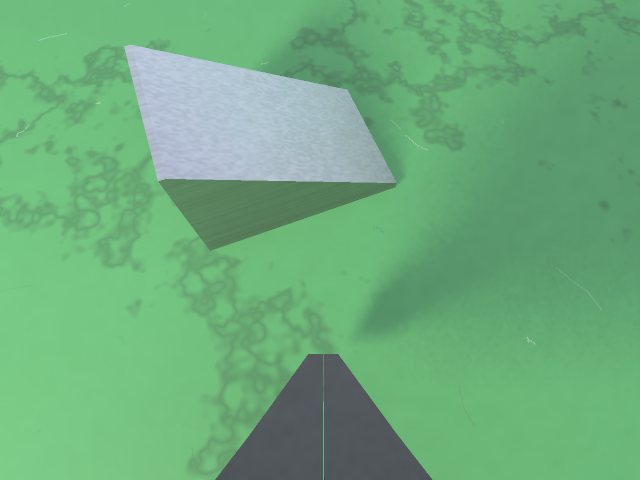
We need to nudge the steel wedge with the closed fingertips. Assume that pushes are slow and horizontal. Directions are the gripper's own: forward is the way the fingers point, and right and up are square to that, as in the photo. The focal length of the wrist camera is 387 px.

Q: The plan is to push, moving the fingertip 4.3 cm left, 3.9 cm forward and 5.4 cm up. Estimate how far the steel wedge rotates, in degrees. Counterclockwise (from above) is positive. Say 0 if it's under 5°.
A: -33

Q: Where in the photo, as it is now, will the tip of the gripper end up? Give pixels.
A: (201, 170)

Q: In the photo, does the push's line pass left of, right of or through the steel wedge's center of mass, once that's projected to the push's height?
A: Left of it
